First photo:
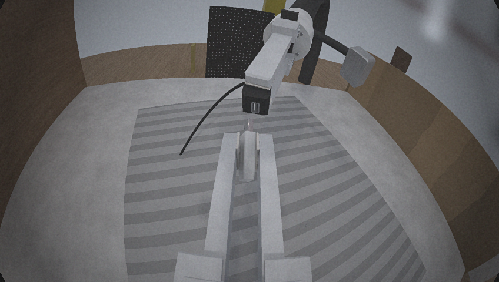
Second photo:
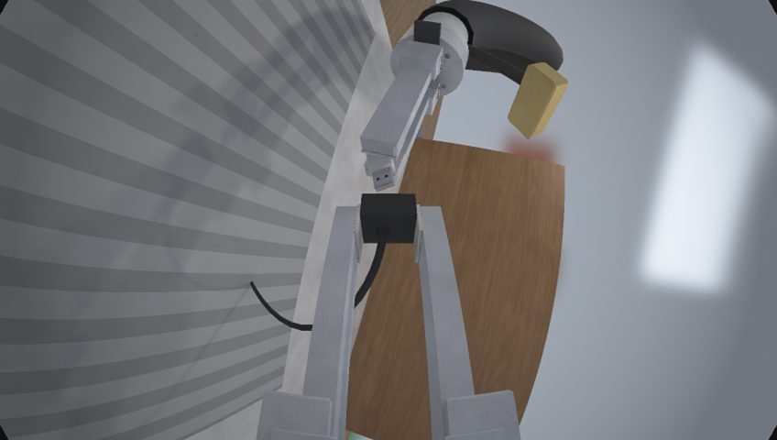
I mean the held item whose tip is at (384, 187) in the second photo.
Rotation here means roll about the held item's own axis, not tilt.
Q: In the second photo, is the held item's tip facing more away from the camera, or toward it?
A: toward
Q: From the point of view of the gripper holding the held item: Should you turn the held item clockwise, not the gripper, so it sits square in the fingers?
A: no
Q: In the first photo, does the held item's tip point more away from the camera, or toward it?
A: away
